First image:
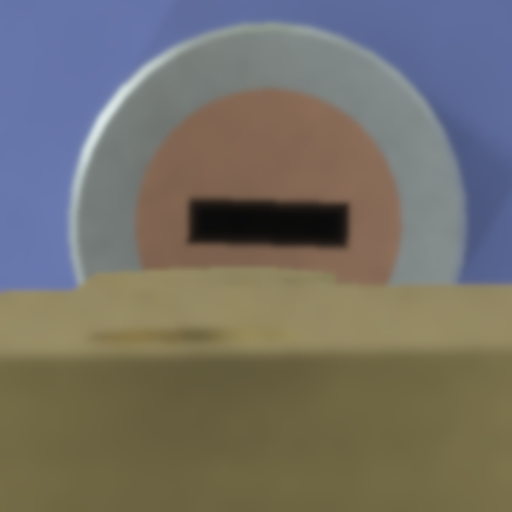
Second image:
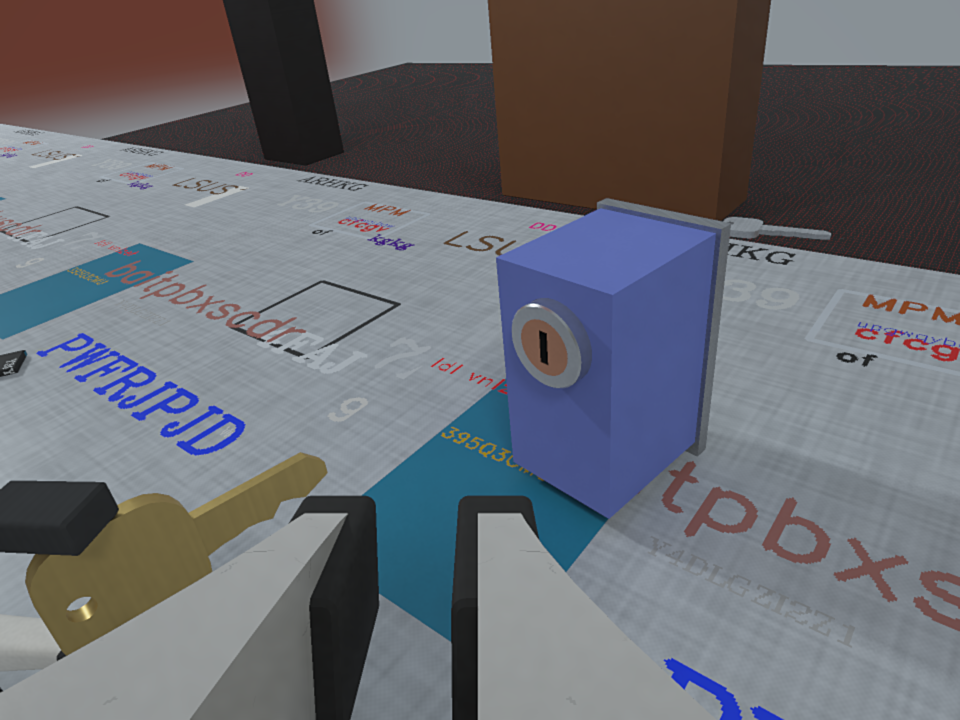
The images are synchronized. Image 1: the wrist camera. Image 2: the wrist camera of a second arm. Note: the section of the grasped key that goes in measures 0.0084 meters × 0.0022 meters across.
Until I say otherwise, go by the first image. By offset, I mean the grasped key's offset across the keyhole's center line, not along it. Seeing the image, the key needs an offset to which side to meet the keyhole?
The right
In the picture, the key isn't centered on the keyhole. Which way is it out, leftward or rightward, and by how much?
Leftward, 3 mm
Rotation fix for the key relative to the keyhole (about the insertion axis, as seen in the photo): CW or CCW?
CW
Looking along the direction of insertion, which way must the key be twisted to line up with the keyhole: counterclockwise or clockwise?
clockwise
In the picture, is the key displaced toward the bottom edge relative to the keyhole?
Yes
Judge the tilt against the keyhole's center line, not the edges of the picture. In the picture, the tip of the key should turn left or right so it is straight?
left
